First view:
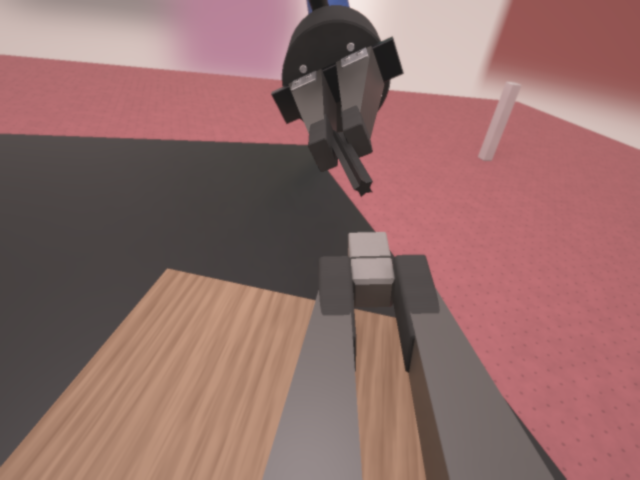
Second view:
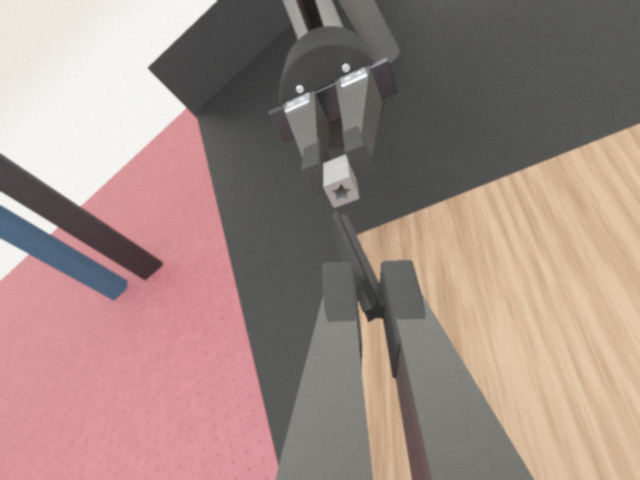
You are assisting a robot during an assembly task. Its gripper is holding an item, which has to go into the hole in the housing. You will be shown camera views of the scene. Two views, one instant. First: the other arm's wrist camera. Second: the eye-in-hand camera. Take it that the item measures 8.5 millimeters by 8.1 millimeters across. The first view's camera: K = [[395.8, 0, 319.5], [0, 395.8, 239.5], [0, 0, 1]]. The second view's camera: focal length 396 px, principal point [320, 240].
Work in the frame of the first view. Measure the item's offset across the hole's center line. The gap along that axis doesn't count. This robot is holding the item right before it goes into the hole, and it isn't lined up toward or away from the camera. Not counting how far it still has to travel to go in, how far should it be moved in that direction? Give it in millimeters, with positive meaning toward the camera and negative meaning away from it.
-6.0 mm

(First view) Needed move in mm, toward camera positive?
-6.0 mm

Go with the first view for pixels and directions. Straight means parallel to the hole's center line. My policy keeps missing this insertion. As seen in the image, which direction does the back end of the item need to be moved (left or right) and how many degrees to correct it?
Right, 11 degrees

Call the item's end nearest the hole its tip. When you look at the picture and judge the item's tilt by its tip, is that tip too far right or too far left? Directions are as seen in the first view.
The tip is too far right.

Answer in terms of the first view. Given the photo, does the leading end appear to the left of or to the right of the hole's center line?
Right

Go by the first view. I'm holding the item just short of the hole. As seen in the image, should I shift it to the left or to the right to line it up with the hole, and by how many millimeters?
To the left, 2.0 mm
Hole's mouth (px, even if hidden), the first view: [366, 246]
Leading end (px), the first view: [364, 188]
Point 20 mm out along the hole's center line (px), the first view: [362, 214]
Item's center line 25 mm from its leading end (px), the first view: [349, 161]
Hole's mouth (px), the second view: [341, 192]
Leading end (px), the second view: [336, 219]
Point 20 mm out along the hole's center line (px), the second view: [343, 217]
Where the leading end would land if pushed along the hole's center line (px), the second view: [334, 182]
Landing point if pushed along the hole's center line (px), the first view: [370, 232]

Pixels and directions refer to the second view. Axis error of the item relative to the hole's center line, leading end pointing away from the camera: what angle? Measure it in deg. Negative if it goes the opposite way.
2

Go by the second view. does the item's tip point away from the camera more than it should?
yes
